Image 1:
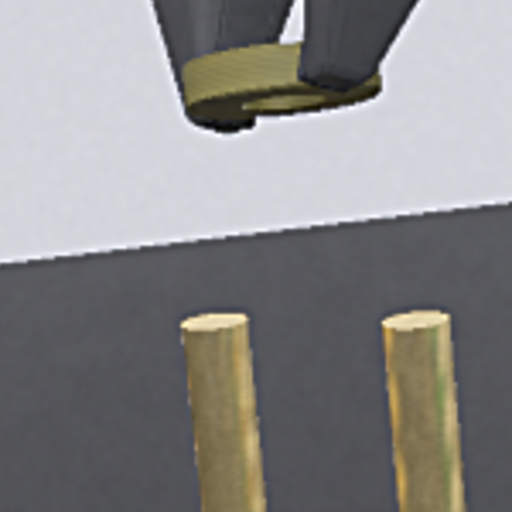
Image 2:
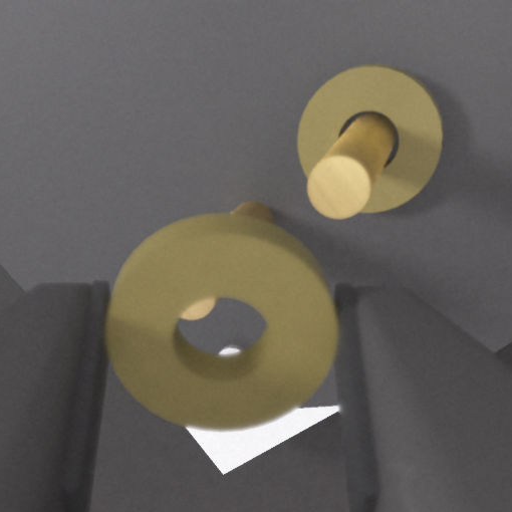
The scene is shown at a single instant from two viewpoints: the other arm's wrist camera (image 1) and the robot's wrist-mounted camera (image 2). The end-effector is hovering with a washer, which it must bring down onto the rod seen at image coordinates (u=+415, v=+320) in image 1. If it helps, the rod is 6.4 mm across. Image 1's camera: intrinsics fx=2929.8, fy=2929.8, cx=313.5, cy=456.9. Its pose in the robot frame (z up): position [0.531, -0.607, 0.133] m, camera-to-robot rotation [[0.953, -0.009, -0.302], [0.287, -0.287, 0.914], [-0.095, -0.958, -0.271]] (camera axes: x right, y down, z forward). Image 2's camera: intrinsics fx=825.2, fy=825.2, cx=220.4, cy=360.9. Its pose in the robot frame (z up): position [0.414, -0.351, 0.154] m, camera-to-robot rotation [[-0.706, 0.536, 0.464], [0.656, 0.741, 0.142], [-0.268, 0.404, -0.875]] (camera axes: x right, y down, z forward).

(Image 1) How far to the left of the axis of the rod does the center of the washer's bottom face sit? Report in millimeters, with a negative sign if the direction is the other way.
10.5
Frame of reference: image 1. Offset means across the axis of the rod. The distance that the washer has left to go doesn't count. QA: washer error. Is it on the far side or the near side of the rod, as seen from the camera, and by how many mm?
Far side, 5.3 mm
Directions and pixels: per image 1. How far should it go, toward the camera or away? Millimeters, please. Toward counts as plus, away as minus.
+5.3 mm
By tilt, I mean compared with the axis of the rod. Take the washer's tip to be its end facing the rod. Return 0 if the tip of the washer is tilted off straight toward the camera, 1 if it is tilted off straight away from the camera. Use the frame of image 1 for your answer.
0
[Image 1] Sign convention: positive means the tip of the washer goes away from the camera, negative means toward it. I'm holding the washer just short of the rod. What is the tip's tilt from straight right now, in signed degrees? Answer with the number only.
-17
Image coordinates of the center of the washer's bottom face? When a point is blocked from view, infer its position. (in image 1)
(284, 102)
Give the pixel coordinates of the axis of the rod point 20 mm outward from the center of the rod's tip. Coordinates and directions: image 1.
(397, 112)
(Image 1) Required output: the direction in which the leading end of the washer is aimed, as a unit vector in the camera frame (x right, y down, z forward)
[0.10, 0.99, -0.03]
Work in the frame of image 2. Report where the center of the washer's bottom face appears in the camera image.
(222, 315)
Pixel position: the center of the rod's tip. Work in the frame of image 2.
(188, 293)
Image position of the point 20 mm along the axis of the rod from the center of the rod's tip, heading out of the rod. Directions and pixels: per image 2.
(123, 364)
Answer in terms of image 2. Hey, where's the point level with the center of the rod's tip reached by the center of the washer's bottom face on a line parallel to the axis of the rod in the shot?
(274, 245)
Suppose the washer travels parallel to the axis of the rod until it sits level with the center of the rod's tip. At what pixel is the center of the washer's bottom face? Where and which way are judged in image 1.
(305, 318)
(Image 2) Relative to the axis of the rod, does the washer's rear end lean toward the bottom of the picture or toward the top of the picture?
Down
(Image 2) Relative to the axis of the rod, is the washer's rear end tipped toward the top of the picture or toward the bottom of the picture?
Down
